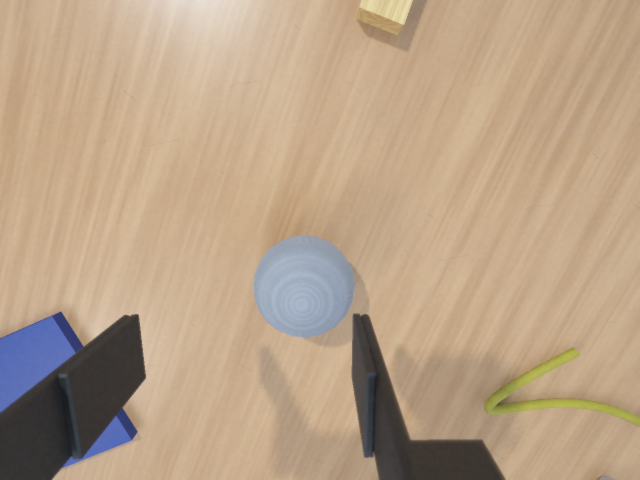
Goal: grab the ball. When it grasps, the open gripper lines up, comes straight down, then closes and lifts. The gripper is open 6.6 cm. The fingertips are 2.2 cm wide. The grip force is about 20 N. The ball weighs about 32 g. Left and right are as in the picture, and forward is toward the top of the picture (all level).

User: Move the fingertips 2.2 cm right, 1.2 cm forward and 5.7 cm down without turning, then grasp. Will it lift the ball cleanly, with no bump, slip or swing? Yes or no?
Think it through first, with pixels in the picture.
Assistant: Open fingertips: (245, 261) and (387, 260)
Their height above the table: 2.2 cm
Way in: clear.
The fingers overlap it by 2.5 cm from their tips.
Width at the pads: 4.6 cm
Once gripped, the pads press on it head-on.
Weight: about 32 g
Center of mass: (304, 285), 1.2 cm horizontally from the middle of where it's gripped
The pads can hold that.
Answer: Yes

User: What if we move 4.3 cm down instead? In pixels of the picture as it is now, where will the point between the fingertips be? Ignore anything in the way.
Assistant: (266, 296)

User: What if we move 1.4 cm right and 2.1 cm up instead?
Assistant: (287, 385)

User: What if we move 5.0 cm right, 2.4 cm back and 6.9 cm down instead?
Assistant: (371, 322)

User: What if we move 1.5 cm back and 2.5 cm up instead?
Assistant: (231, 448)
